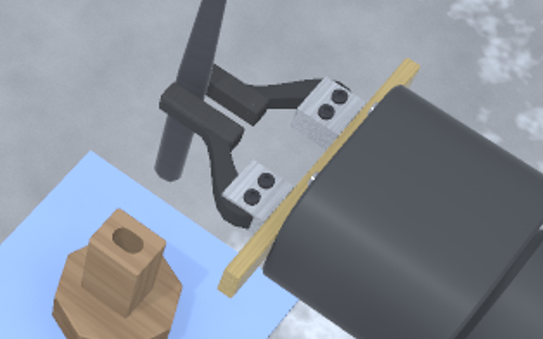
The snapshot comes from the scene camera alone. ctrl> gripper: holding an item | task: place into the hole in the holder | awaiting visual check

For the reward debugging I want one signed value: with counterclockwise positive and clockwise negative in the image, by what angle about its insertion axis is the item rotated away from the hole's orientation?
11°
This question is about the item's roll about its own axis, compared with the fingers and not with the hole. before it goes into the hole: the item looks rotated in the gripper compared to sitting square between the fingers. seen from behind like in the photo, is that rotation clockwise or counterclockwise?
counterclockwise
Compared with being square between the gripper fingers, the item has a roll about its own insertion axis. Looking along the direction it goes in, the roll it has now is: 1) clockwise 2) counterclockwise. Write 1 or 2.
2
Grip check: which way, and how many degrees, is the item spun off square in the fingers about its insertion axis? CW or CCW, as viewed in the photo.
CCW 11°
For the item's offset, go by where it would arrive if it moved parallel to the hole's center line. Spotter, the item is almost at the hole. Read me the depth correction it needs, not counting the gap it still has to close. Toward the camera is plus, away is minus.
-3.2 mm
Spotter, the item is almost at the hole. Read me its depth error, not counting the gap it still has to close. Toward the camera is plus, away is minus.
+3.2 mm
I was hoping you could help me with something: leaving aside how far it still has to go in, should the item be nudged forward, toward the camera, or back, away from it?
back
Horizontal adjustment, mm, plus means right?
-8.6 mm
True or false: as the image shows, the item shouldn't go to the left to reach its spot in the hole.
False
